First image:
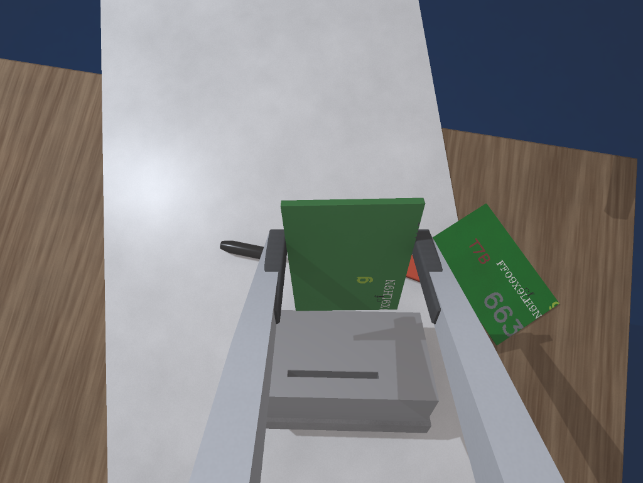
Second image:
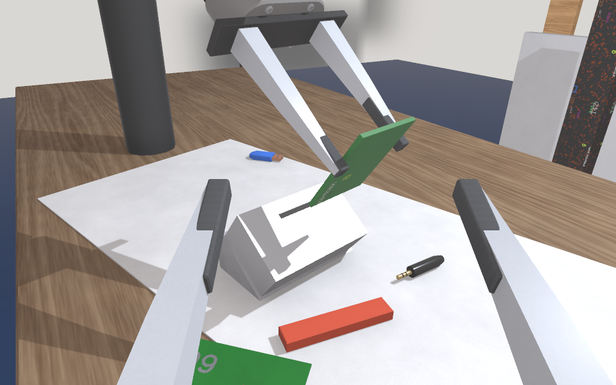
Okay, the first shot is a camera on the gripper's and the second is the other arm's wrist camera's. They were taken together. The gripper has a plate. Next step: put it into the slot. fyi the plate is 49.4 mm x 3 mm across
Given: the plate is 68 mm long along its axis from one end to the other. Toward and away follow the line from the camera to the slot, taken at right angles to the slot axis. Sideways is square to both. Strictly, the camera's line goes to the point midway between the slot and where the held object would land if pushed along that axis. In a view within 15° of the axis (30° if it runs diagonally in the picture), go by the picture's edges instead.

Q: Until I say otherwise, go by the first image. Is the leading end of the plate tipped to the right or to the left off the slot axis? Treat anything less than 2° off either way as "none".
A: none
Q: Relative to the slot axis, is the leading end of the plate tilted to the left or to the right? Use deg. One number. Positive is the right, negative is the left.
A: 1
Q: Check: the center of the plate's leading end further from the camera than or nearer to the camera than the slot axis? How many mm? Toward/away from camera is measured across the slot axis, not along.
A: further, 14.1 mm
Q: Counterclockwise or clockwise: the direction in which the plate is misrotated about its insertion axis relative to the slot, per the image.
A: counterclockwise
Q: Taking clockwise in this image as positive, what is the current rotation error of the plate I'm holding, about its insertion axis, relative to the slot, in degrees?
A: -2°
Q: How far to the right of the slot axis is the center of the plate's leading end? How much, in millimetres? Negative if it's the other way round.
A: 4.8
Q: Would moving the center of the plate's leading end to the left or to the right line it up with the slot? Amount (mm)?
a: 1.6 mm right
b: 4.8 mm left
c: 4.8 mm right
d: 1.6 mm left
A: b
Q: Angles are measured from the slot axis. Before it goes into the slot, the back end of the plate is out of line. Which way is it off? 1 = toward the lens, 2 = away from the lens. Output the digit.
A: 1
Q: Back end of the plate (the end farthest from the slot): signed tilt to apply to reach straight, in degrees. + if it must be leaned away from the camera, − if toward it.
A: 3°
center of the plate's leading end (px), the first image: (346, 307)
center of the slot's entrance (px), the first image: (332, 374)
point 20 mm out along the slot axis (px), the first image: (333, 356)
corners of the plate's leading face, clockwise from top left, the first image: (296, 305), (396, 304), (397, 309), (295, 311)
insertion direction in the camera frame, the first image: [0.01, 0.72, 0.70]
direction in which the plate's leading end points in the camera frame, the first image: [0.02, 0.68, 0.73]
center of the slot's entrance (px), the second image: (305, 206)
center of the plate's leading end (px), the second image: (335, 194)
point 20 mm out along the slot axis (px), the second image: (316, 192)
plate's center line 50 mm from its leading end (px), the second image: (373, 147)
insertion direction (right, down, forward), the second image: [-0.41, 0.51, 0.75]
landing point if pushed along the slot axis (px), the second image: (309, 223)
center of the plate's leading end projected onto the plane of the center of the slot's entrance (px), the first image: (342, 351)
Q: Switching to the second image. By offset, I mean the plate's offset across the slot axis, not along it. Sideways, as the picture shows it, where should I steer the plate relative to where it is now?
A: Further left
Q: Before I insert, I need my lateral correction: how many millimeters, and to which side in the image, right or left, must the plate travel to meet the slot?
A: 10.9 mm, left
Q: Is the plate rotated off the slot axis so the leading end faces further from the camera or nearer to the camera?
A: nearer
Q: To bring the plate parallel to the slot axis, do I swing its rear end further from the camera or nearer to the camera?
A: nearer
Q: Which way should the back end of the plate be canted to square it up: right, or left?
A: It should be canted right.
